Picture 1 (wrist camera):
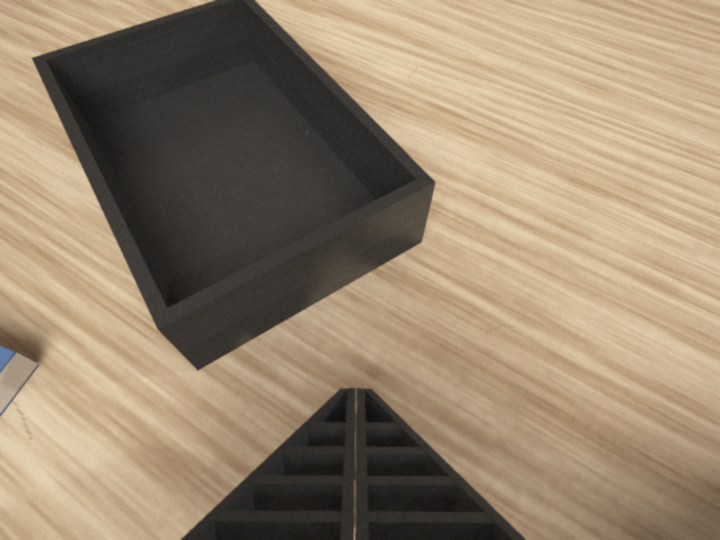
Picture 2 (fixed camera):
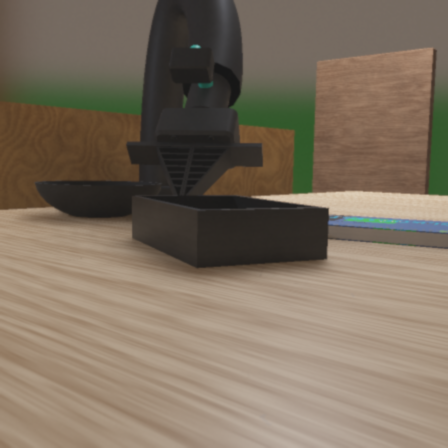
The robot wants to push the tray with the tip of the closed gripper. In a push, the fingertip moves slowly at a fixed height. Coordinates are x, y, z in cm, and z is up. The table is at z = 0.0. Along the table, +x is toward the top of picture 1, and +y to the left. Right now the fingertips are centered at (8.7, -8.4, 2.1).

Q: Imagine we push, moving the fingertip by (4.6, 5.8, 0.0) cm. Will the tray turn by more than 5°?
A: Yes
